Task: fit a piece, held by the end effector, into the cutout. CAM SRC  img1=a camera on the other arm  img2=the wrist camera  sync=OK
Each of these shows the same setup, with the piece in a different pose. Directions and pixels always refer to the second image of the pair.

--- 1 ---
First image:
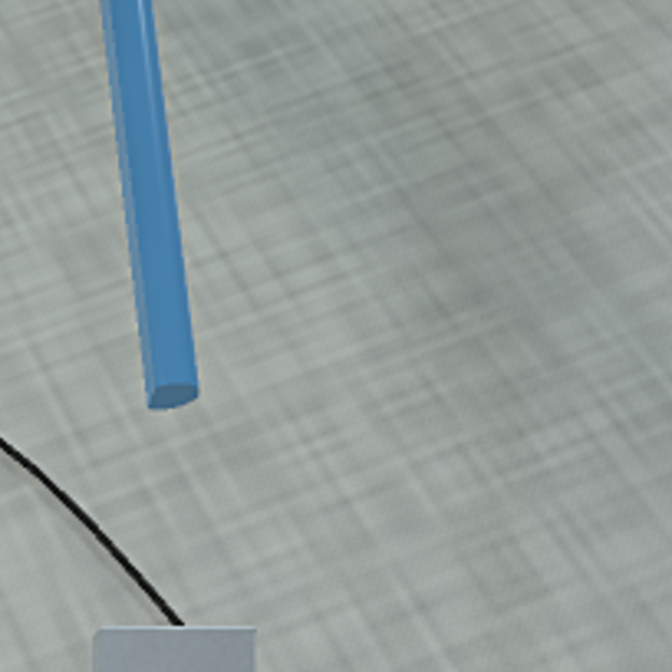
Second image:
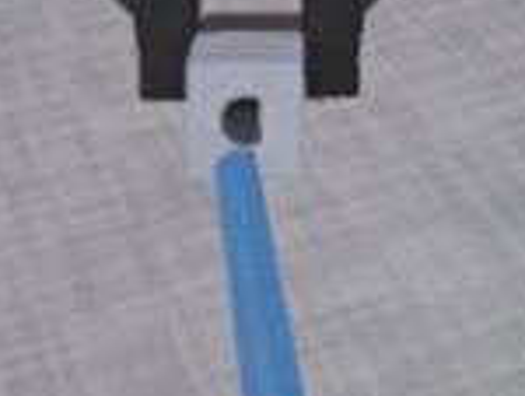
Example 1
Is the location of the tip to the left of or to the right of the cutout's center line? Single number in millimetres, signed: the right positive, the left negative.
0.2
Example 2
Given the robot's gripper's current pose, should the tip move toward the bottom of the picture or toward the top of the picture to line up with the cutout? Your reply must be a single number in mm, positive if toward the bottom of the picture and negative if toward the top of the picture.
-0.1
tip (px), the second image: (240, 174)
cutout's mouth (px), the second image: (245, 121)
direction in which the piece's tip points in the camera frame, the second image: [-0.13, -0.24, 0.96]
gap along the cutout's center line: 26.0 mm

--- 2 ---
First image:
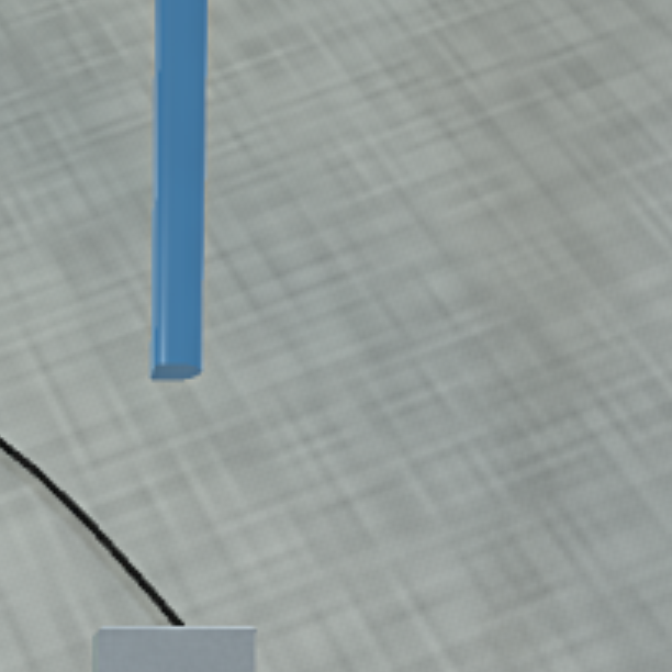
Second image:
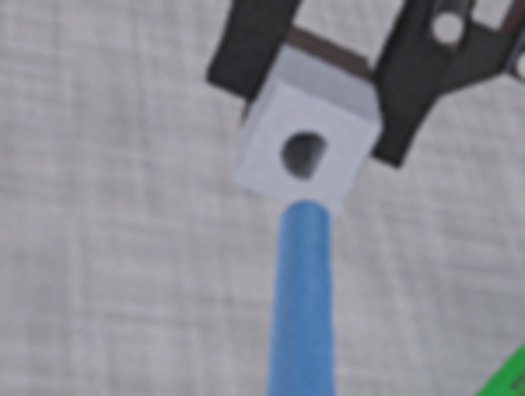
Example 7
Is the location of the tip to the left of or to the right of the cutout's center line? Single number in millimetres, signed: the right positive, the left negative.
0.1
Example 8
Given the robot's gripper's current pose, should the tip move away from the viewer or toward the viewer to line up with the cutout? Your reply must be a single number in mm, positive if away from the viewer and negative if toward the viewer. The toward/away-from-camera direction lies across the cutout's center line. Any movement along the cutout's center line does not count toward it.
0.0
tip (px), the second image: (305, 226)
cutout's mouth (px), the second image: (306, 155)
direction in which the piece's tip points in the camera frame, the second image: [0.00, -0.12, 0.99]
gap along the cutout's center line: 28.6 mm
